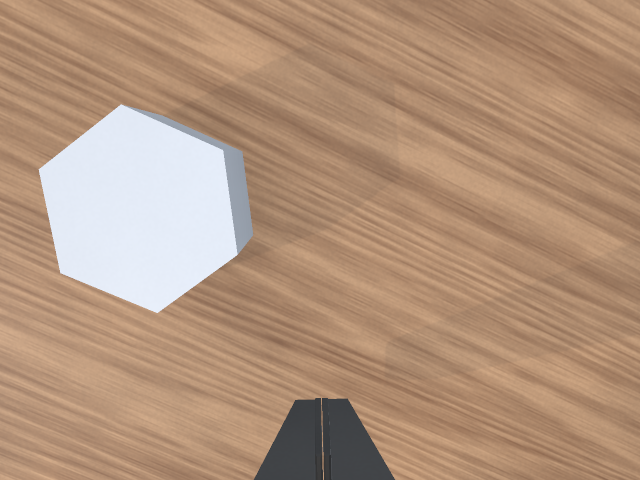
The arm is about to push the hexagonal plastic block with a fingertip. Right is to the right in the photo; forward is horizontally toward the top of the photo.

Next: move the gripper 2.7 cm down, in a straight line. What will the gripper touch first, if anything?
The table
